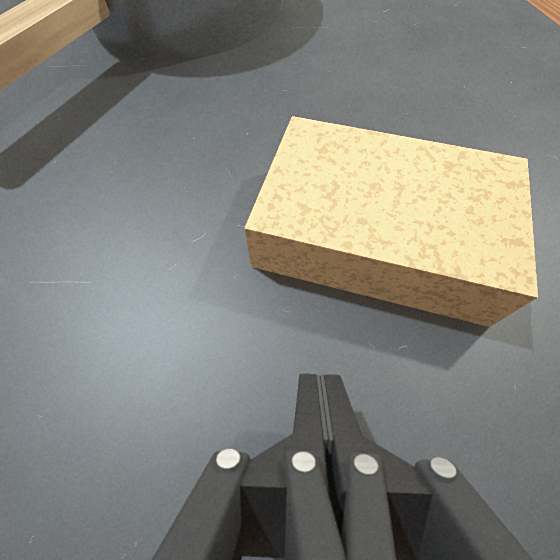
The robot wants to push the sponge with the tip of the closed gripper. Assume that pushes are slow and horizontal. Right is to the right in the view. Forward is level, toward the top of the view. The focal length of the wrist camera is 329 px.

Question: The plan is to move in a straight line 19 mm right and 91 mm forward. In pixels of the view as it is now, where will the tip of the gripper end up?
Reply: (349, 181)

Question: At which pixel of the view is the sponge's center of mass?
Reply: (384, 214)

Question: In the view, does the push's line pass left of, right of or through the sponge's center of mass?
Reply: Left of it

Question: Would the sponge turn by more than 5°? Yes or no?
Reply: Yes

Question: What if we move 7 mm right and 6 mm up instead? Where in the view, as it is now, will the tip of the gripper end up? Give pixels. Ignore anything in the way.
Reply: (343, 399)

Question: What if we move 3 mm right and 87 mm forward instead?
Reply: (313, 189)

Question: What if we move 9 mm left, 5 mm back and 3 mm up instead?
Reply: (290, 420)

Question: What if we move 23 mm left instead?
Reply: (242, 402)

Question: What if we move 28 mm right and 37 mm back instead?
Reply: (435, 553)
